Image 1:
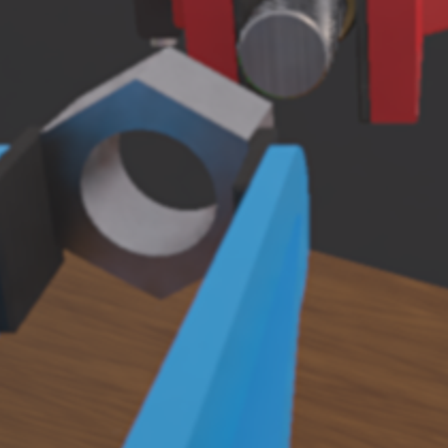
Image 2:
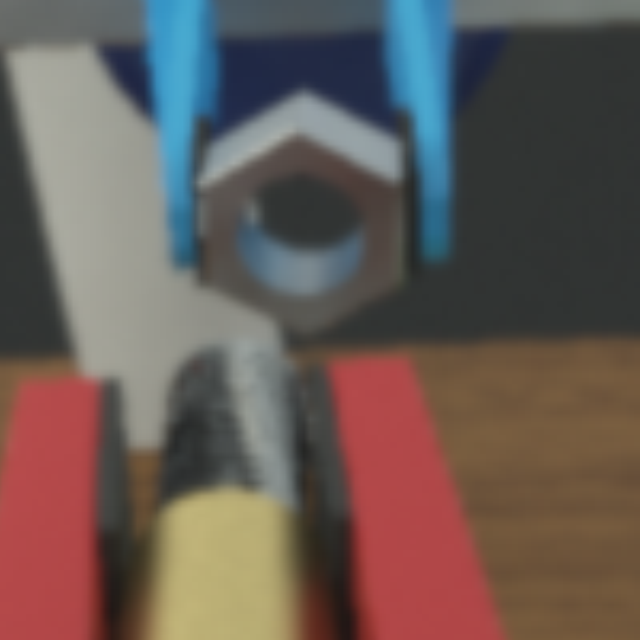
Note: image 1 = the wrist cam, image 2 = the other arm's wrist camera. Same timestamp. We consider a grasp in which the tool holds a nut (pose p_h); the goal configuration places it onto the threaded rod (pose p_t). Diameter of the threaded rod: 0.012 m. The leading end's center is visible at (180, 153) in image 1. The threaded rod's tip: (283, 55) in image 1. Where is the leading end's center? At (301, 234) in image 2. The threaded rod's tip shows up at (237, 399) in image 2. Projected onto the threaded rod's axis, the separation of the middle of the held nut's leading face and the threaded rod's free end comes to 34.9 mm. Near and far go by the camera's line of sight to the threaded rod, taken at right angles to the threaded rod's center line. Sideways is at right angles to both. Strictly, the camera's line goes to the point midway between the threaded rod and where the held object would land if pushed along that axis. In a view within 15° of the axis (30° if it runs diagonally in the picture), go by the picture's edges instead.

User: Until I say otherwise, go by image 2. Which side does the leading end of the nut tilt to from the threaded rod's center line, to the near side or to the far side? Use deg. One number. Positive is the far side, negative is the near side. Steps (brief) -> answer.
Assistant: Leading end at (301, 234)
10 mm back along its center line: (307, 196)
If it were straight, that would be at (300, 196)
The difference has a component of 0.2 px to the far side
At about 9.19 px/mm, that's 0.2 / 9.19 = 0.0 mm
Its rear end leans asin(0.0 / 10) = 0° that way
Answer: 0

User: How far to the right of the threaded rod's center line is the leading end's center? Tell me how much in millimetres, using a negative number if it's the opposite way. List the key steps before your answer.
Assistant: Leading end at (301, 234), threaded rod at (237, 399)
Gap along the axis ≈ 34.9 mm
Pushed straight on, it lands at (304, 396)
Its miss has a component of 67.8 px right
Scale that way ≈ 12.03 px/mm
Offset = 67.8 / 12.03 = 5.6 mm
Answer: 5.6

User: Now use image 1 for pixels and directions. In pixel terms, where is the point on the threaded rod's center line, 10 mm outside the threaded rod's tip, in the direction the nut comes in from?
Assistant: (272, 79)

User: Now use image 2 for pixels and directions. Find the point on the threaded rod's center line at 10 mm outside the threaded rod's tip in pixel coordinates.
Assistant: (239, 348)

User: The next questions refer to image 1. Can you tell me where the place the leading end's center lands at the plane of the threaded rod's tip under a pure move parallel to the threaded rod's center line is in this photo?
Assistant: (238, 55)
